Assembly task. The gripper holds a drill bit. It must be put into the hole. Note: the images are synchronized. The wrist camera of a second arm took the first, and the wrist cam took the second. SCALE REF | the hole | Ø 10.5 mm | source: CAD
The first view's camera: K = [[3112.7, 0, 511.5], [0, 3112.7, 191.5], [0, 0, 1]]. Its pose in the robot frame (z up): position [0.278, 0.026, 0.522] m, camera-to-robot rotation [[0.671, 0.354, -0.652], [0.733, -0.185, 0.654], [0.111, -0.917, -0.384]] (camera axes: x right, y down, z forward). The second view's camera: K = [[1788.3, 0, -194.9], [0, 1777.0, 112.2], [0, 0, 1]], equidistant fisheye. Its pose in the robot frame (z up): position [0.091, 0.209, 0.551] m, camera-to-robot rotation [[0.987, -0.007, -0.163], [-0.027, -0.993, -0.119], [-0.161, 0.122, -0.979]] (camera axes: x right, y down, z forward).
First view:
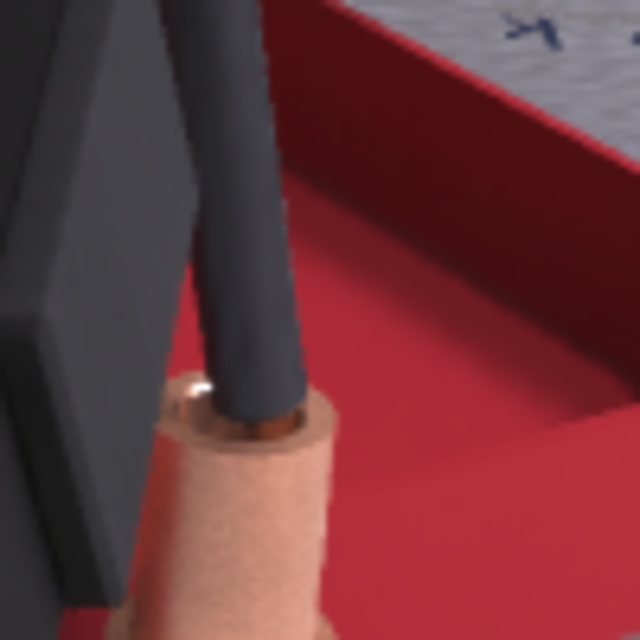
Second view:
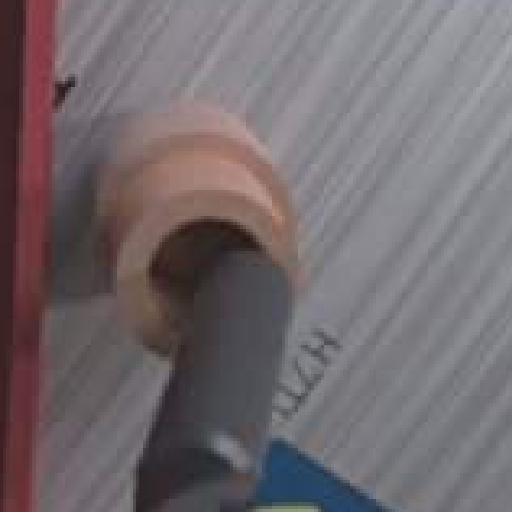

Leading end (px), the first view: (260, 407)
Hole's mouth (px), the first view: (241, 411)
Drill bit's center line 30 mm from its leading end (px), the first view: (213, 62)
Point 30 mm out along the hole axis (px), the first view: (270, 76)
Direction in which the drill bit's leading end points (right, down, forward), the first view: [0.10, 0.93, 0.35]
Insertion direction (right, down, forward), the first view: [-0.11, 0.92, 0.38]
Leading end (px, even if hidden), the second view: (247, 293)
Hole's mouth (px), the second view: (208, 280)
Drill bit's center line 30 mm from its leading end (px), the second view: (207, 442)
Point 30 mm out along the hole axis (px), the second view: (234, 374)
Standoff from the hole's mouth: 2.0 mm
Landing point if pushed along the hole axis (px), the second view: (245, 288)
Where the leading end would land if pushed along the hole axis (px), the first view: (258, 428)
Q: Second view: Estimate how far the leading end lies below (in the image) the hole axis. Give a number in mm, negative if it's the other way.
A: 0.6
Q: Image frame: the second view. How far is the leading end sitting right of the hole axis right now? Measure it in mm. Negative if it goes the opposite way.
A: 3.2
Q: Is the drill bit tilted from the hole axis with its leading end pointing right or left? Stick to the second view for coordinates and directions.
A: Right
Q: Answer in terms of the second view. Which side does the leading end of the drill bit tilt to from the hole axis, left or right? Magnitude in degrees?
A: Right, 9°
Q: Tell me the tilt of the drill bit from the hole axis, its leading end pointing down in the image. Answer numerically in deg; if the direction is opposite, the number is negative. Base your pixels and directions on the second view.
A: -8
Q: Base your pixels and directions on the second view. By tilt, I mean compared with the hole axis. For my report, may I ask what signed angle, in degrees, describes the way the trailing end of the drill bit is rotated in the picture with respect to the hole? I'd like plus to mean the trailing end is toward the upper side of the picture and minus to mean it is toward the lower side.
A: -8°
